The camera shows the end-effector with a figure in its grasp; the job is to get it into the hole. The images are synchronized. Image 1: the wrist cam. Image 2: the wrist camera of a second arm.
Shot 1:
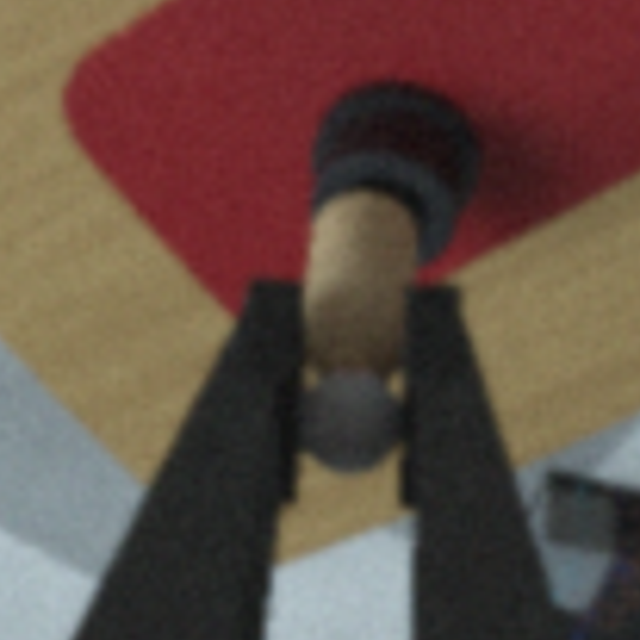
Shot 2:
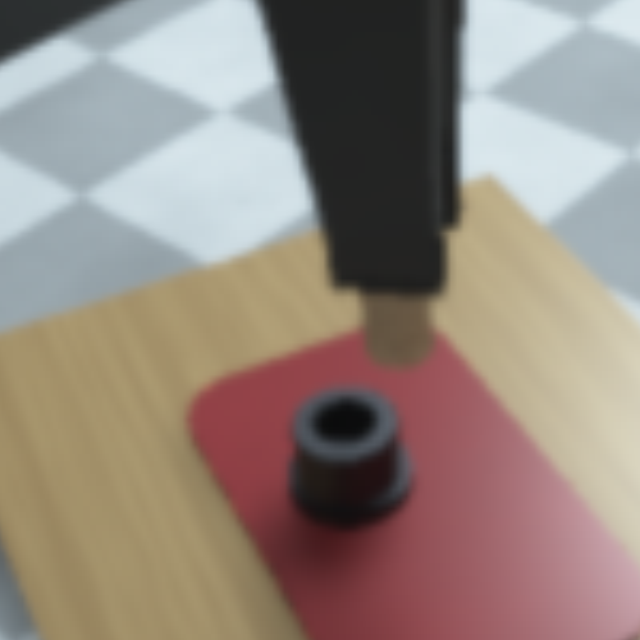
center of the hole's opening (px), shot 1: (383, 216)
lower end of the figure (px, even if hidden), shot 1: (365, 232)
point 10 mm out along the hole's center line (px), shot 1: (373, 260)
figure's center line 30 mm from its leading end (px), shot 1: (351, 399)
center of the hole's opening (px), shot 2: (344, 421)
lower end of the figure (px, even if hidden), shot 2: (399, 346)
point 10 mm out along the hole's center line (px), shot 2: (341, 381)
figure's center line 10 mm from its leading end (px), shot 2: (396, 305)
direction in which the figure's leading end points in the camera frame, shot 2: [0.03, 0.67, 0.74]
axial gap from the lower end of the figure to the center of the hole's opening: 19.8 mm
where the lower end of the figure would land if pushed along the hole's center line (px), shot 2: (404, 428)
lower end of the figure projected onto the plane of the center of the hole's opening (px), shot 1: (386, 146)

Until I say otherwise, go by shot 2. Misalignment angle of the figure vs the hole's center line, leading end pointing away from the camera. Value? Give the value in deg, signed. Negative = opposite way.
5

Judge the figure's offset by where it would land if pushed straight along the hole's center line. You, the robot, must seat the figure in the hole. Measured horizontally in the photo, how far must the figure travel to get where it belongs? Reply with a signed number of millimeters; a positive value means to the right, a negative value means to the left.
-10.7 mm

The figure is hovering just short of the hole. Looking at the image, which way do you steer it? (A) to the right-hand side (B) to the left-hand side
B

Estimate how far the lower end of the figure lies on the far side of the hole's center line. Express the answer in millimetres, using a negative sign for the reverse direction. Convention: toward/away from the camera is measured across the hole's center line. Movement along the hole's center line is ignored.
-3.0

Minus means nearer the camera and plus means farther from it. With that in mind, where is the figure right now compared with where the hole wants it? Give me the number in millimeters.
-3.0 mm
